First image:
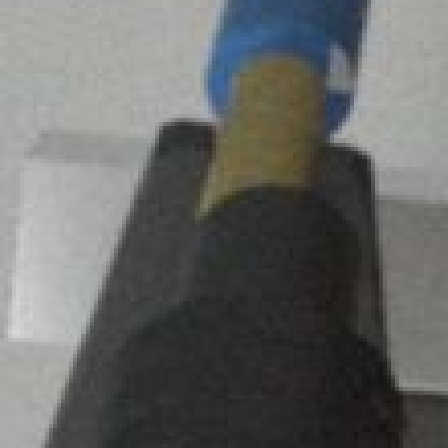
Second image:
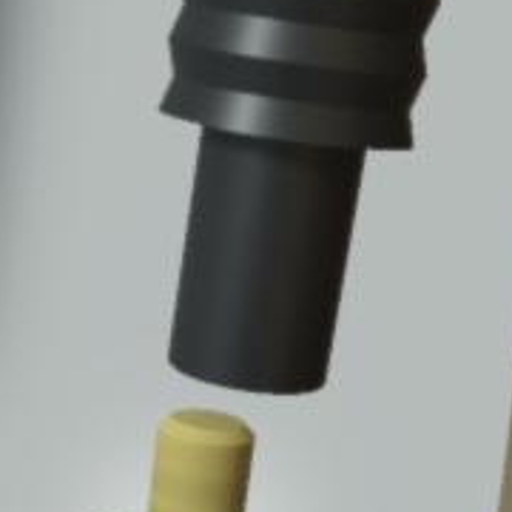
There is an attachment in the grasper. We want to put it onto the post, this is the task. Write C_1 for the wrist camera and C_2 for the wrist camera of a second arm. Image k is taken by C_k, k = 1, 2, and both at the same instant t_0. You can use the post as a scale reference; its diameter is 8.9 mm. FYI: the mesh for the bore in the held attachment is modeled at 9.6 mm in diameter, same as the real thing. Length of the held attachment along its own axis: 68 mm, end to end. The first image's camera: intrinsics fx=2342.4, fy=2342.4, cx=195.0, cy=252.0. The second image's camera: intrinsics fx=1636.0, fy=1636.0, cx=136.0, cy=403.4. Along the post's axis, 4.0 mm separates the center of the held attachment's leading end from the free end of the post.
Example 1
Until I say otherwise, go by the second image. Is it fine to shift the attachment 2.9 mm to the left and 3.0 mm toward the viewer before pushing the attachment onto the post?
Yes. It's already straight, so go ahead.
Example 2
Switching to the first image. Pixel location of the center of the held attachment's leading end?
[275, 259]
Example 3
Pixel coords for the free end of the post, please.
[242, 258]
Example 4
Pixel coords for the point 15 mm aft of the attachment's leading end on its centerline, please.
[260, 363]
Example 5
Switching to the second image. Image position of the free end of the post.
[207, 419]
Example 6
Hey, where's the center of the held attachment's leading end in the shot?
[246, 372]
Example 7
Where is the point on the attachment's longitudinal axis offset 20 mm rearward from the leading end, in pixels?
[281, 154]
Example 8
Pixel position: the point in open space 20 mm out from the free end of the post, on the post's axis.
[235, 199]
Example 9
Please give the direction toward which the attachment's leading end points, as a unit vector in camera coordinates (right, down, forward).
[-0.14, 0.96, 0.26]
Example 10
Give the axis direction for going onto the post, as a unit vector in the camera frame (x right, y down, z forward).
[-0.11, 0.96, 0.26]
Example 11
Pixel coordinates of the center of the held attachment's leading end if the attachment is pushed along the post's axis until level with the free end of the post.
[240, 415]
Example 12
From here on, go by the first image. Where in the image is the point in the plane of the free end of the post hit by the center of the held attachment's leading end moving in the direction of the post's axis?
[280, 233]
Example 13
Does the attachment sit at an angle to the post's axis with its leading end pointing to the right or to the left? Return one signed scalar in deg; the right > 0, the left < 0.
-2
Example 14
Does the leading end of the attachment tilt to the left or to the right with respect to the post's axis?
Left
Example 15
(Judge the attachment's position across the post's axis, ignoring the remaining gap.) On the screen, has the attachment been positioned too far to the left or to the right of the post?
It has been positioned too far to the right.
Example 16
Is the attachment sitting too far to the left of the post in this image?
No
